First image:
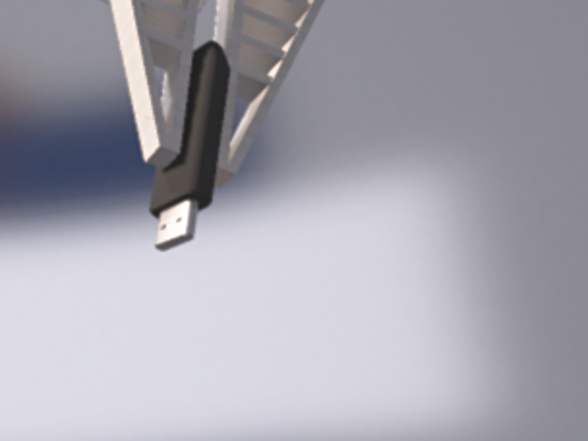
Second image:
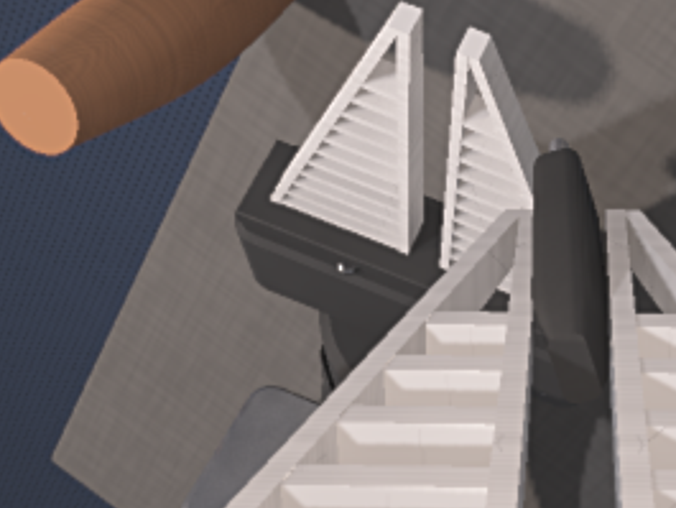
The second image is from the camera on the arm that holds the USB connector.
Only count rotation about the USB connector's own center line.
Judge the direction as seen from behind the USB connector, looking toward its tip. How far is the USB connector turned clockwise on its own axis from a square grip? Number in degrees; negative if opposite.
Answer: -17
